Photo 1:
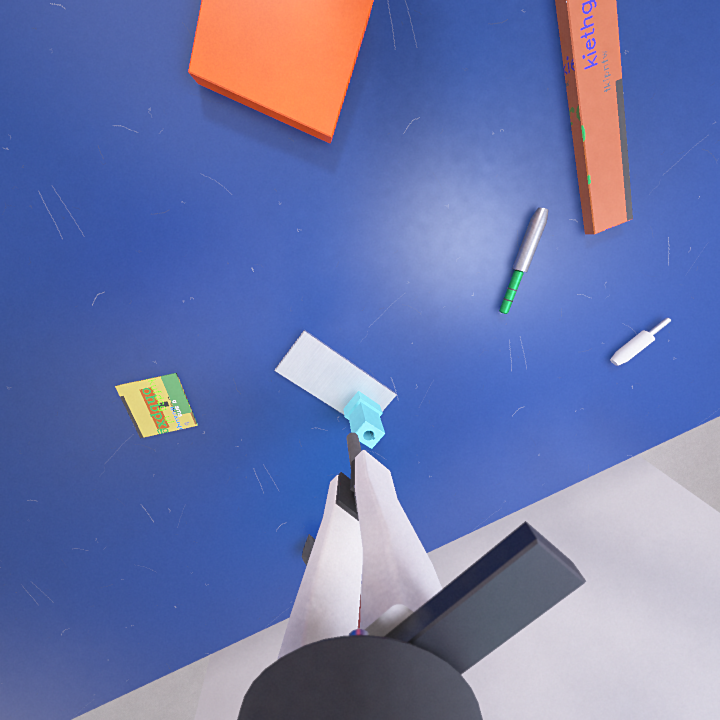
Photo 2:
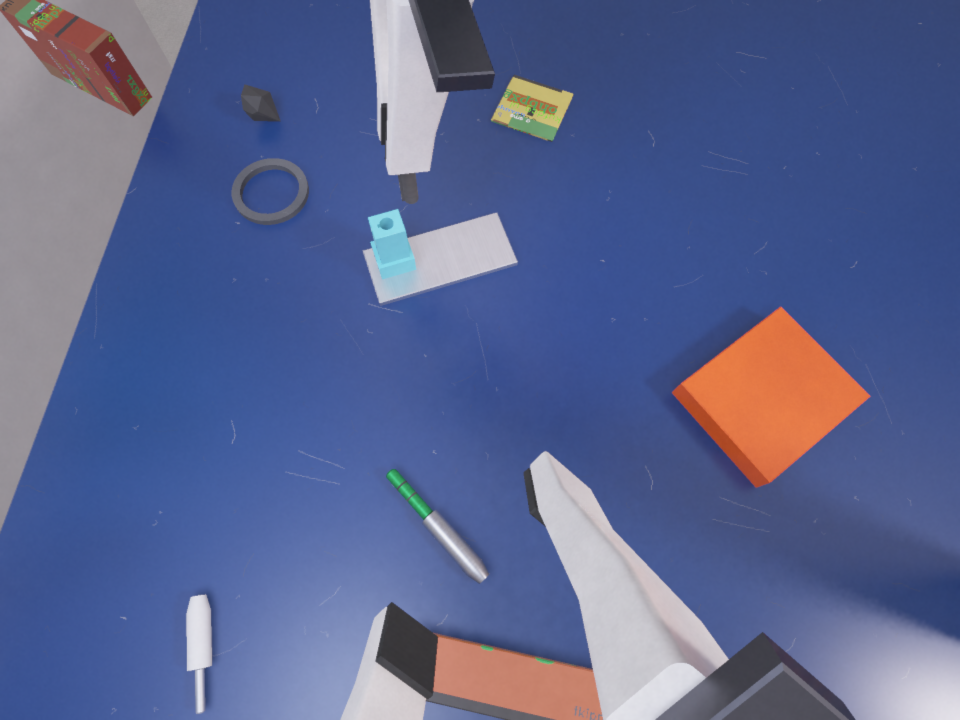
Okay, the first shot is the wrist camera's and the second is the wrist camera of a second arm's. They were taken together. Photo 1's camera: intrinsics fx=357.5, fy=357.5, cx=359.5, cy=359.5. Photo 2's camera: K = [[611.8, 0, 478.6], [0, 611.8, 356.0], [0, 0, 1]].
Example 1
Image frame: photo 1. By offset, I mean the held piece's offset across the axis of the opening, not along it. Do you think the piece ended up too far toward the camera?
Yes
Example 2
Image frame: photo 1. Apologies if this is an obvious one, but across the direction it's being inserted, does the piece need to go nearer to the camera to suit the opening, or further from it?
further
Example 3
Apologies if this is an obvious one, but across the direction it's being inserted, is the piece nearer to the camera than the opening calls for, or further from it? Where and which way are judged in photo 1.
nearer
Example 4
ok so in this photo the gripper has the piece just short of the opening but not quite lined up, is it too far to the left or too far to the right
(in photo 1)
too far to the left
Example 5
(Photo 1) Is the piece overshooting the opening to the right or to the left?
left
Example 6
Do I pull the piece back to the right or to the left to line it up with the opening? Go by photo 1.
right
